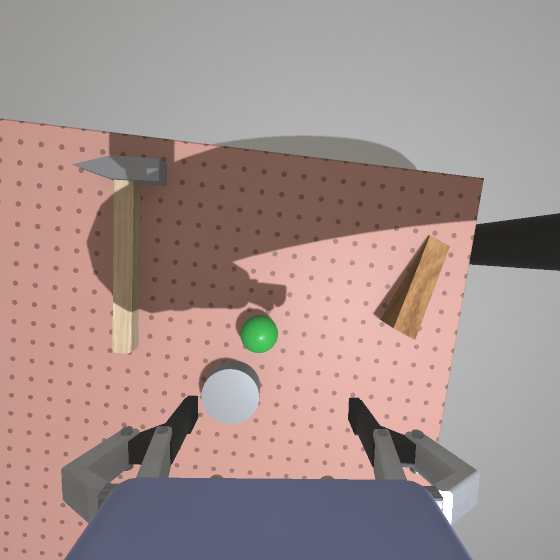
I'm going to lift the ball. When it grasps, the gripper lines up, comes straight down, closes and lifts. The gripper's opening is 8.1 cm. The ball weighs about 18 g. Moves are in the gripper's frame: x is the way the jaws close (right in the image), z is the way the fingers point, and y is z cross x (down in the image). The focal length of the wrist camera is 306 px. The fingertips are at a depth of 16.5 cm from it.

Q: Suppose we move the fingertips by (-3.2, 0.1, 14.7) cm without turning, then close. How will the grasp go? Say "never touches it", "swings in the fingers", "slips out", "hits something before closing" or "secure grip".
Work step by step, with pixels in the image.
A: Open fingertips: (203, 334) and (283, 335)
Their height above the table: 1.8 cm
Way in: clear.
The fingers overlap it by 2.0 cm from their tips.
Width at the pads: 3.7 cm
Once gripped, the pads press on it head-on.
Weight: about 18 g
Center of mass: (259, 333), 0.1 cm horizontally from the middle of where it's gripped
The pads can hold that.
Answer: secure grip

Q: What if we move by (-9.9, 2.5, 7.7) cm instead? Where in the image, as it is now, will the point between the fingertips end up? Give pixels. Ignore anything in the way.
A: (149, 386)

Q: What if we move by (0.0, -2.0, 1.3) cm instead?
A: (274, 362)

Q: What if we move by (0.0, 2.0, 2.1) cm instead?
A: (273, 421)

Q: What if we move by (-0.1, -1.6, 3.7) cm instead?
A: (273, 355)
